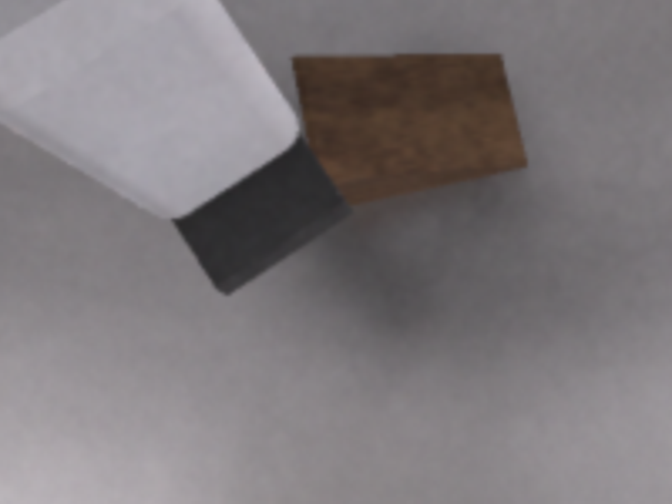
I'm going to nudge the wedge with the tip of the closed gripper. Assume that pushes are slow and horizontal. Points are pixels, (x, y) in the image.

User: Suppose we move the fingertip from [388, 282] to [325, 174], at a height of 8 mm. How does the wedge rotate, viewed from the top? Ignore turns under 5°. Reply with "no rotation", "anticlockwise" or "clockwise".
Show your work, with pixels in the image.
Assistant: In the image, it goes mostly up.
The center of mass is at [391, 126].
The push's line passes left of the center of mass.
Pushing up, left of the center of mass, turns it clockwise.
Answer: clockwise
